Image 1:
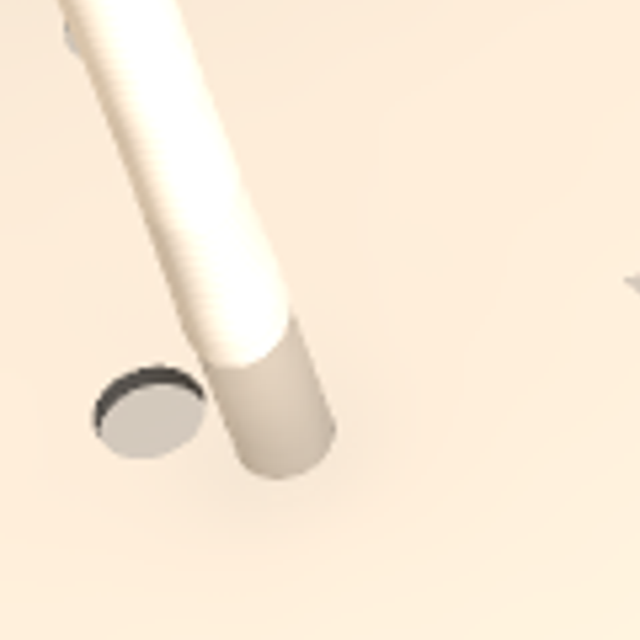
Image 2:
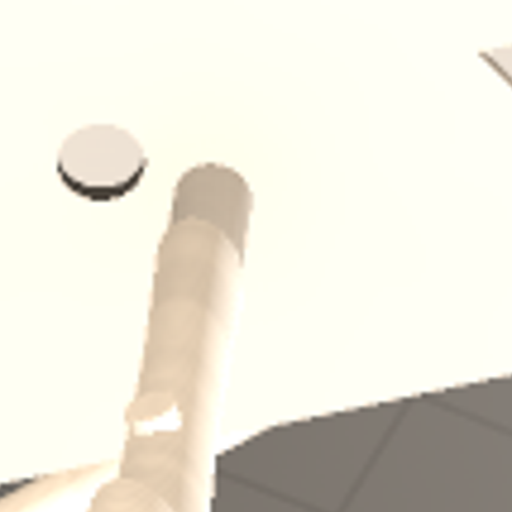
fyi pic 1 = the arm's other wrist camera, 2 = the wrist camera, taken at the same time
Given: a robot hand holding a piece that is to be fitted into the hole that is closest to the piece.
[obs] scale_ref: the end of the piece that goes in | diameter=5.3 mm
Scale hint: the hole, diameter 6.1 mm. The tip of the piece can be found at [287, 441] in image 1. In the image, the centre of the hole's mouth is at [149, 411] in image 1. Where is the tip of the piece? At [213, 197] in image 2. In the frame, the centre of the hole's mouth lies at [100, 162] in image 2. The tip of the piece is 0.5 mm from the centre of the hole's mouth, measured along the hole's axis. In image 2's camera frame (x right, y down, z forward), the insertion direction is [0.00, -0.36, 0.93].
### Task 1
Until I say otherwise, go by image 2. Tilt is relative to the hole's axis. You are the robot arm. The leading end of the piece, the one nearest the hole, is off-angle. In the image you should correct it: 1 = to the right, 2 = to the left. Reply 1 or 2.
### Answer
2

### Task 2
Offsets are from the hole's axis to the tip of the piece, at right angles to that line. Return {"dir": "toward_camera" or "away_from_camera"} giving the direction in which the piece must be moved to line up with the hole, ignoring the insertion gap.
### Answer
{"dir": "toward_camera"}

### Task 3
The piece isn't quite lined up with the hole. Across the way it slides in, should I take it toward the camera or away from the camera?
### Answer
toward

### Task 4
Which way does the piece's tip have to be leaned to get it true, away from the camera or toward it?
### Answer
Toward

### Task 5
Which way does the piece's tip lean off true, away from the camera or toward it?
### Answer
Away
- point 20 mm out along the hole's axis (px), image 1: [82, 174]
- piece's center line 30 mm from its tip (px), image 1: [130, 33]
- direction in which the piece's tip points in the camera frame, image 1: [0.12, 0.73, 0.68]
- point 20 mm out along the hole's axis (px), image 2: [101, 332]
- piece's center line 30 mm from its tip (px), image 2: [173, 436]
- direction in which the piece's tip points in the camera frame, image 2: [0.12, -0.29, 0.95]
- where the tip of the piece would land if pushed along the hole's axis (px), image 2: [212, 193]
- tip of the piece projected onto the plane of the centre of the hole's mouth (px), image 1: [288, 446]
